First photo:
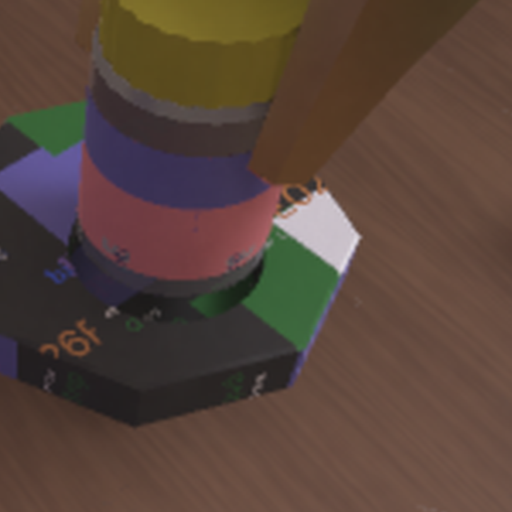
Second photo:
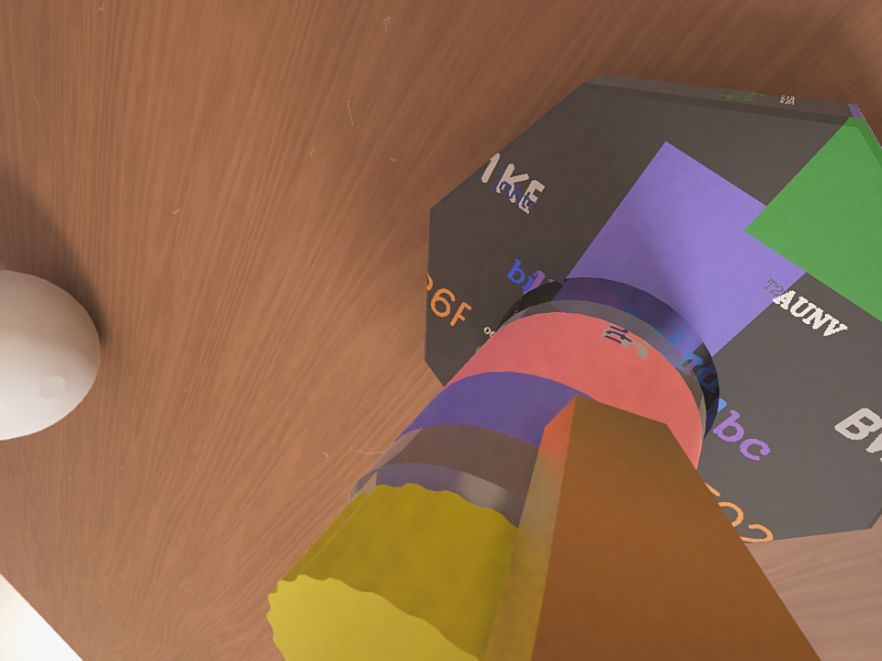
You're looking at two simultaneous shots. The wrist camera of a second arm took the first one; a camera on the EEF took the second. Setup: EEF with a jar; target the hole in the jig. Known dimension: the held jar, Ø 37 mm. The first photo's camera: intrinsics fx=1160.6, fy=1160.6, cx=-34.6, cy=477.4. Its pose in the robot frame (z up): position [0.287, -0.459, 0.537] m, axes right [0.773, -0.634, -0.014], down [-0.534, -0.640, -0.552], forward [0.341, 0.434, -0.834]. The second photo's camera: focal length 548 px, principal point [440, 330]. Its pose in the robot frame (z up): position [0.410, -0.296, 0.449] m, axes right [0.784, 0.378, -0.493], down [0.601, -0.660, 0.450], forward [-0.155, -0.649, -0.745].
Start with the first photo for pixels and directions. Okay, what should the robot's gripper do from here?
It's lined up and straight, so push it straight in.
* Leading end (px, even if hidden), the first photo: [169, 233]
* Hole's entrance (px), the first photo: [166, 248]
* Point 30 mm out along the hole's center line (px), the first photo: [187, 127]
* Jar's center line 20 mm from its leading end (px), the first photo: [184, 154]
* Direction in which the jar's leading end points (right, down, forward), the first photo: [0.01, 0.55, 0.83]
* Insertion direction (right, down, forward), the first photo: [0.01, 0.55, 0.83]
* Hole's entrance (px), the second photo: [594, 381]
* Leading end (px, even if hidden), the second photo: [587, 394]
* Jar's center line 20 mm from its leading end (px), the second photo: [545, 470]
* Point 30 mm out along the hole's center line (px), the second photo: [530, 498]
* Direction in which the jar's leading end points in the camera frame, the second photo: [0.49, -0.45, 0.74]
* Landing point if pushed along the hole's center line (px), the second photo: [594, 382]
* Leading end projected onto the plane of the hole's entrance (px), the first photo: [166, 248]
